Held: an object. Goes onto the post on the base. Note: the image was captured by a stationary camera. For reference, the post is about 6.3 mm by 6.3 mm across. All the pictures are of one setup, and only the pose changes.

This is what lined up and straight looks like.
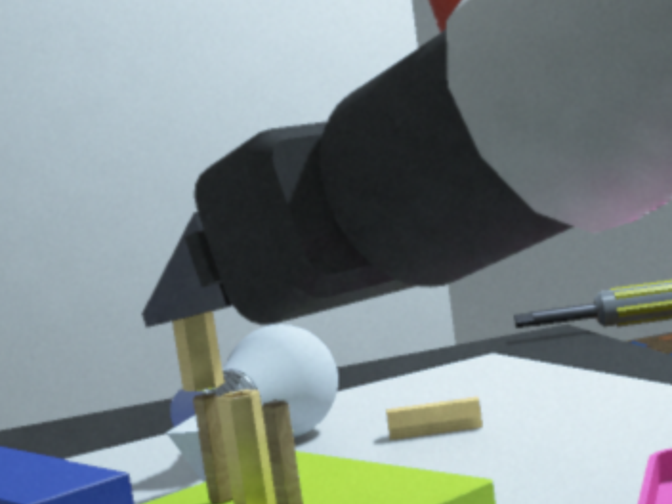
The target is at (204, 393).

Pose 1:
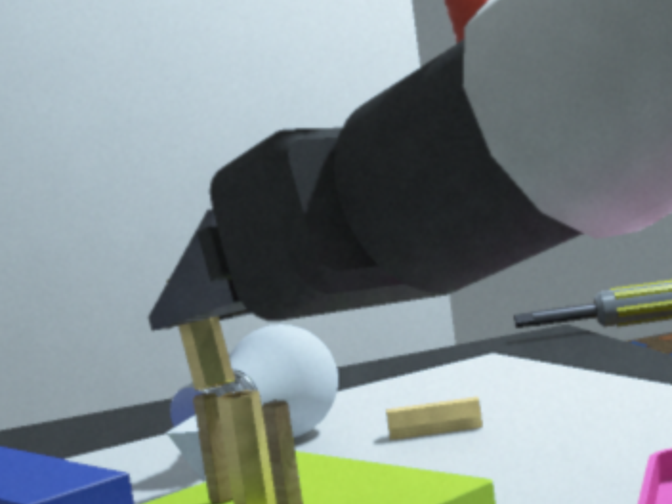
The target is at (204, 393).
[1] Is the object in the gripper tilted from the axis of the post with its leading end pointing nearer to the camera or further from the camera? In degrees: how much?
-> Nearer, 15°
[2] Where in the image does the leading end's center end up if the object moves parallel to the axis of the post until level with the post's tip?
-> (216, 391)
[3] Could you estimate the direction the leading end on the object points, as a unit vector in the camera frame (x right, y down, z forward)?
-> [0.27, 0.96, -0.09]

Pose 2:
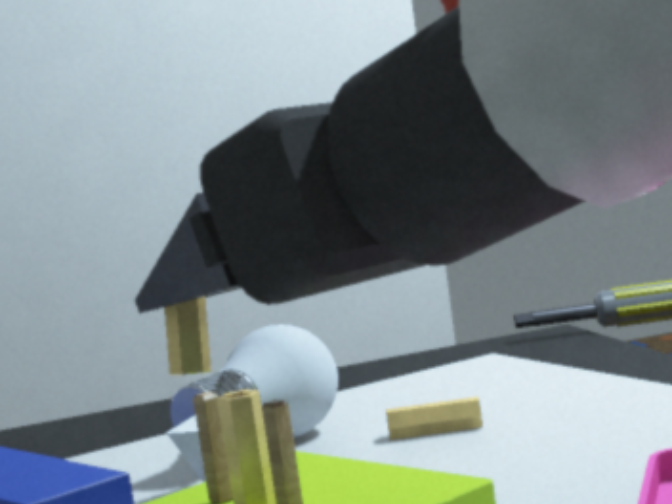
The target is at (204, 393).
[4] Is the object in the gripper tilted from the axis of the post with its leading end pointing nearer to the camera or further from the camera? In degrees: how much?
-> Nearer, 8°
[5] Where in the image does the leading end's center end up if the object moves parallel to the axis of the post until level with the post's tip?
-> (194, 396)
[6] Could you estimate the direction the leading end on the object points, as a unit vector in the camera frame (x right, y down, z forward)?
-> [0.08, 1.00, 0.01]

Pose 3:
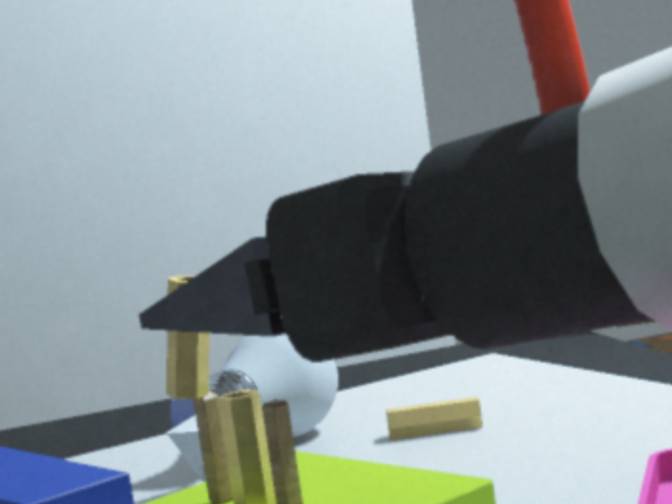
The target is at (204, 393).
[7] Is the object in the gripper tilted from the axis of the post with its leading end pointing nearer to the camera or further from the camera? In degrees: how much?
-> Further, 4°
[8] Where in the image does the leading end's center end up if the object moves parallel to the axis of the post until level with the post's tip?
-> (188, 399)
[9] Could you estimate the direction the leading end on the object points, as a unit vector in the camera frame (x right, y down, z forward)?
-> [-0.05, 0.98, 0.18]

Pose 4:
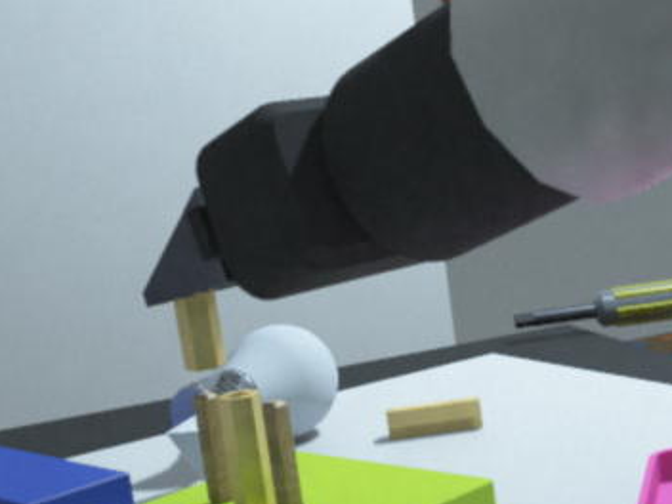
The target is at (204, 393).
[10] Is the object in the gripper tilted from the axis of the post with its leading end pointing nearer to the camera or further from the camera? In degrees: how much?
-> Further, 1°
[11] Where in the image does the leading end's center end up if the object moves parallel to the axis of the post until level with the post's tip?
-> (210, 393)
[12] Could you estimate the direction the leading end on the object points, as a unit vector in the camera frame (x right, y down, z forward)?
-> [0.13, 0.98, 0.18]

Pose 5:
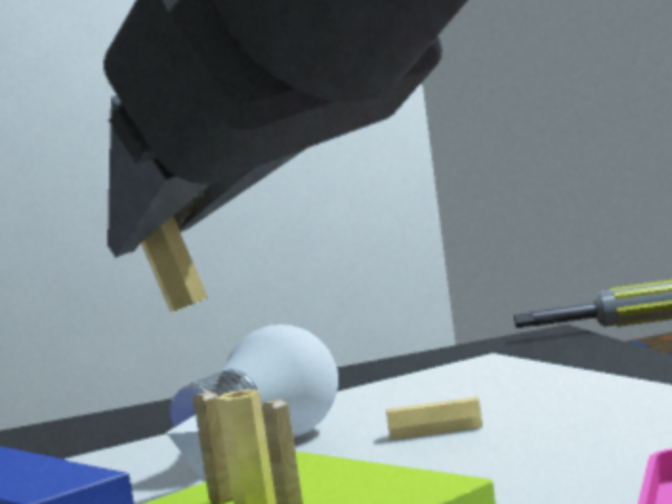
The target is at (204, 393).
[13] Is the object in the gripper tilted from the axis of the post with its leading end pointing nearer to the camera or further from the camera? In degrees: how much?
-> Nearer, 5°
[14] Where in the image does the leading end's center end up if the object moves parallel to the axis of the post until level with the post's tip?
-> (203, 396)
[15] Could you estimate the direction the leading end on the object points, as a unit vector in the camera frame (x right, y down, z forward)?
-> [0.37, 0.92, 0.12]

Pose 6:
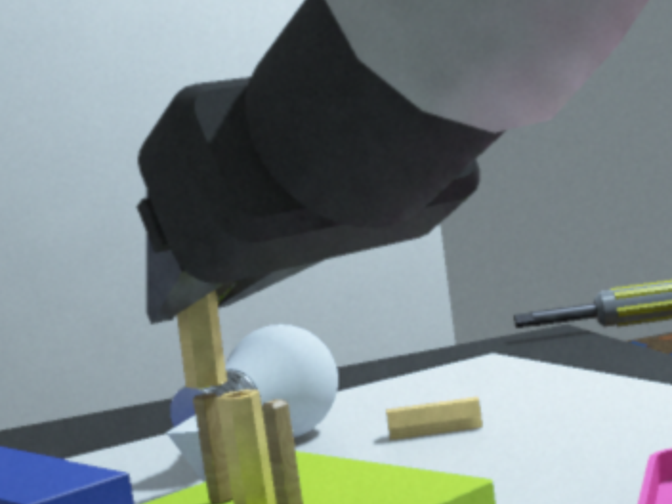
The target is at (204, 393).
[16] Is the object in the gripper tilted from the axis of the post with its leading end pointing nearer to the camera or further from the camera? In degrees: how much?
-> Nearer, 1°
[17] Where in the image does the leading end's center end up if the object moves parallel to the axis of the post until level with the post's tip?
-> (207, 392)
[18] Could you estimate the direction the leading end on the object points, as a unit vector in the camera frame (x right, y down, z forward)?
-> [0.10, 0.99, 0.12]

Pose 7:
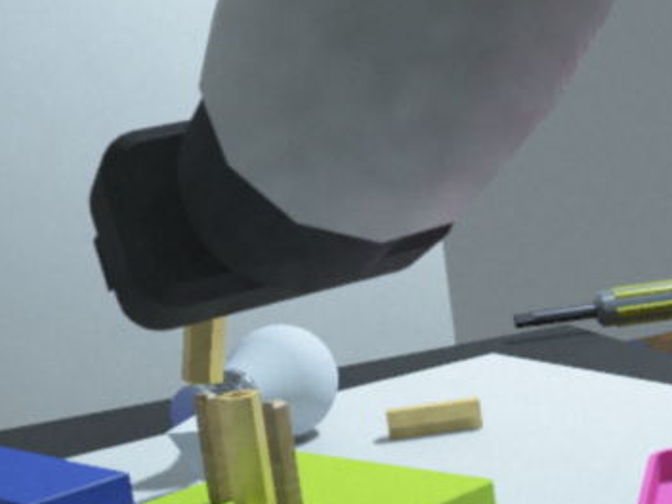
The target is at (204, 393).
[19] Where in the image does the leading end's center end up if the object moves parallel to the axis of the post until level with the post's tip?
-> (204, 396)
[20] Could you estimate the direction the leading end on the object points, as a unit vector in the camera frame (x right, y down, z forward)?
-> [-0.09, 0.99, 0.14]
